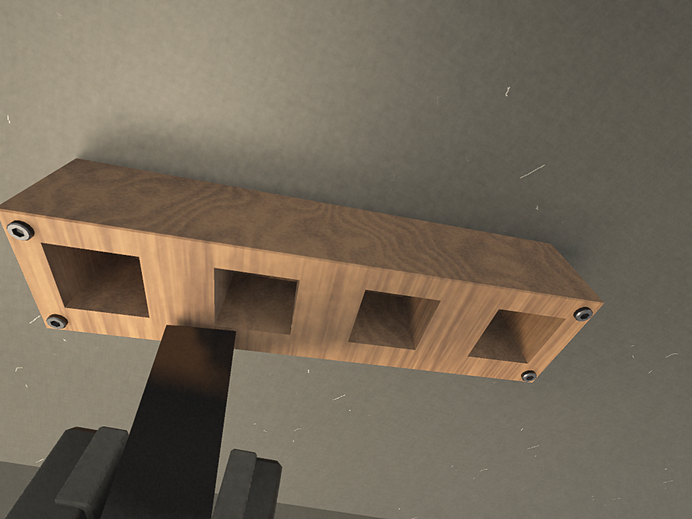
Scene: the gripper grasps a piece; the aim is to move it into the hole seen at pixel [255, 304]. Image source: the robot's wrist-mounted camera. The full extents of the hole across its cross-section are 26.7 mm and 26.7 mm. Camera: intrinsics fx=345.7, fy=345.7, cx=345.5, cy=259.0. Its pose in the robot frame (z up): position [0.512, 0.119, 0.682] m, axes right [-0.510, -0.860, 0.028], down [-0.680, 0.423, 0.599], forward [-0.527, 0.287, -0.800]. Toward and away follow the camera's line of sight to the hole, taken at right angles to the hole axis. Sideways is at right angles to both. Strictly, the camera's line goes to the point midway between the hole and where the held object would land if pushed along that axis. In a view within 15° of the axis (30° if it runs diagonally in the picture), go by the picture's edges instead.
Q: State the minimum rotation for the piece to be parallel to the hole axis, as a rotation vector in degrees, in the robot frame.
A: [-5, 5, 0]
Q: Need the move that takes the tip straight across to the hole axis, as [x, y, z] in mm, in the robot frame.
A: [5.2, -29.6, 0.0]
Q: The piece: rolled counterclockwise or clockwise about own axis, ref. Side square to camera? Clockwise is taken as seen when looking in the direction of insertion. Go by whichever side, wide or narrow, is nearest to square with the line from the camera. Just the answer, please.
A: counterclockwise
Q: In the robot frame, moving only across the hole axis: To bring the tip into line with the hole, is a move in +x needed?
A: yes
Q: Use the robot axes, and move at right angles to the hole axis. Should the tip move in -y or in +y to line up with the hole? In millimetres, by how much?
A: -y, 29.6 mm
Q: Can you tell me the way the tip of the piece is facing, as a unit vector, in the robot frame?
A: [0.09, 0.08, -0.99]
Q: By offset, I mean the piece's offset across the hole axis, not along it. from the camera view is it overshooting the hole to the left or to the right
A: to the left
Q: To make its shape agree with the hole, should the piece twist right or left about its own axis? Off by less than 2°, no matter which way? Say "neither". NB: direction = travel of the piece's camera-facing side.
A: left
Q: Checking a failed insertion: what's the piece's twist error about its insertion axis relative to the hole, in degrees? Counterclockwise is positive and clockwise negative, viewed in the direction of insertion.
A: -6°
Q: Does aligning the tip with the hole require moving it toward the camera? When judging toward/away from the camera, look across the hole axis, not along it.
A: yes
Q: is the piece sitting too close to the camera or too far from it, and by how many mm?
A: too far from the camera, 27.0 mm
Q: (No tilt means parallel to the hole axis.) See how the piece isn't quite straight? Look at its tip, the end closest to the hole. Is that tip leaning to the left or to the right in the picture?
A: Left
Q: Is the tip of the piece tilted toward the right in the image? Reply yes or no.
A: no
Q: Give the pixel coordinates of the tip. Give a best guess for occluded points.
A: (200, 346)
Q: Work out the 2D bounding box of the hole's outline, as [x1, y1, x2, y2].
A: [213, 267, 299, 334]
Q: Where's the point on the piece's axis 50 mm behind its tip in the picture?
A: (164, 505)
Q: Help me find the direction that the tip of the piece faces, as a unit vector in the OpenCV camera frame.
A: [-0.14, -0.62, 0.77]
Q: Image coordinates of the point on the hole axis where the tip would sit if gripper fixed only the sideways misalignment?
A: (254, 307)
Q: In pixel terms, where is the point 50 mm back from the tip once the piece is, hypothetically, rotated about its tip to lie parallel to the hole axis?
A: (139, 505)
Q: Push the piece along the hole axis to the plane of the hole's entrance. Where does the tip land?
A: (201, 343)
